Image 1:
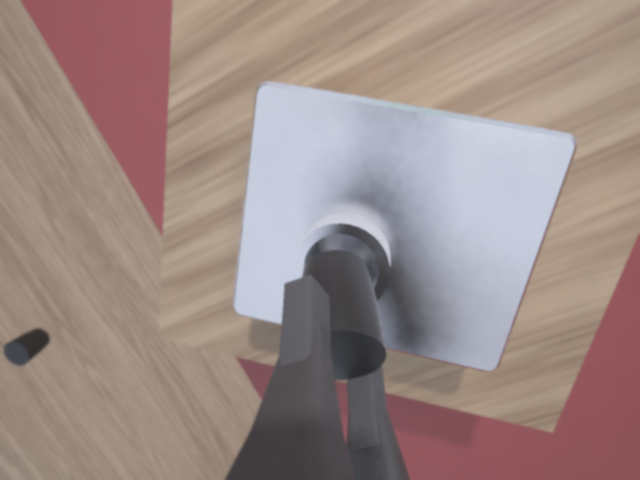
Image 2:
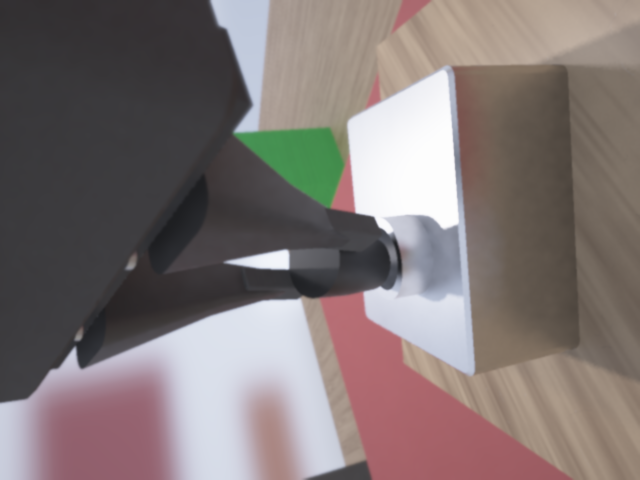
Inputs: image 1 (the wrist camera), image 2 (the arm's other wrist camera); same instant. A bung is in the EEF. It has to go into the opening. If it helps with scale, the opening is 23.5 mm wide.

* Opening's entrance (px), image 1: [340, 270]
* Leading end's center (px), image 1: [335, 272]
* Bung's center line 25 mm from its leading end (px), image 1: [338, 345]
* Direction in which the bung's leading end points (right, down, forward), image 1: [0.00, -0.71, 0.70]
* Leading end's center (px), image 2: [369, 263]
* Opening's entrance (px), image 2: [382, 258]
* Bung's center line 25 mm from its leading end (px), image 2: [319, 261]
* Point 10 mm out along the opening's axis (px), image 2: [357, 262]
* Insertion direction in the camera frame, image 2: [0.95, -0.13, 0.29]
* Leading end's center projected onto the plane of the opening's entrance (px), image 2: [381, 261]
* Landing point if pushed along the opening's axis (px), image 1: [337, 266]
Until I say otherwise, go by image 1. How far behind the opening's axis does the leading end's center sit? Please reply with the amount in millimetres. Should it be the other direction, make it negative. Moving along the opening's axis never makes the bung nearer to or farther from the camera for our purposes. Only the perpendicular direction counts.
-0.9
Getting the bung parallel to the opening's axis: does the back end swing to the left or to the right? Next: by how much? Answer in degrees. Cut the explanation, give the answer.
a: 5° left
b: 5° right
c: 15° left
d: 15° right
c
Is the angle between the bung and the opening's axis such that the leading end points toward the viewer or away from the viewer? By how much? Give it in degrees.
Toward, 24°
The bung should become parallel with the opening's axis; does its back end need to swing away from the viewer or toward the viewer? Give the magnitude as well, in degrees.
Toward, 24°
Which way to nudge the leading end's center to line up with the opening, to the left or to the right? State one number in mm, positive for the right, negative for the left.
1.4
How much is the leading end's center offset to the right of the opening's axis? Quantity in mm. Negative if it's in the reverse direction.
-1.4
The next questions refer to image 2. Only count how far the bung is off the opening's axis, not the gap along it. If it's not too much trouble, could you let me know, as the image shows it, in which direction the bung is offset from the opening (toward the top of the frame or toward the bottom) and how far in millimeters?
Toward the bottom of the frame, 1.1 mm
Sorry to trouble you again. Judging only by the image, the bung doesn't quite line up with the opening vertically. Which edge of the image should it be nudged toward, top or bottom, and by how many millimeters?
Top, 1.1 mm
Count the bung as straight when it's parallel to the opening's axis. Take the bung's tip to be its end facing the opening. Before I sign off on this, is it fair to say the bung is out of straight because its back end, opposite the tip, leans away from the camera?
No
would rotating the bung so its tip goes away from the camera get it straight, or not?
no
